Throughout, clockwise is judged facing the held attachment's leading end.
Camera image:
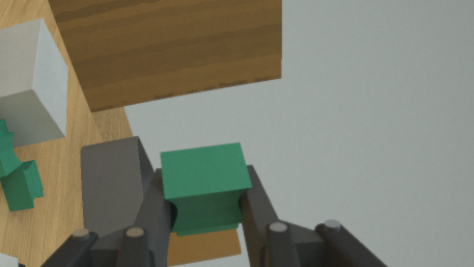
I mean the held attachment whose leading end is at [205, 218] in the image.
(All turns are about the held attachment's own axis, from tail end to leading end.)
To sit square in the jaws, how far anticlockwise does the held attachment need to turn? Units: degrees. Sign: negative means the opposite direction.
7
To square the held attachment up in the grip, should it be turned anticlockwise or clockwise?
Anticlockwise
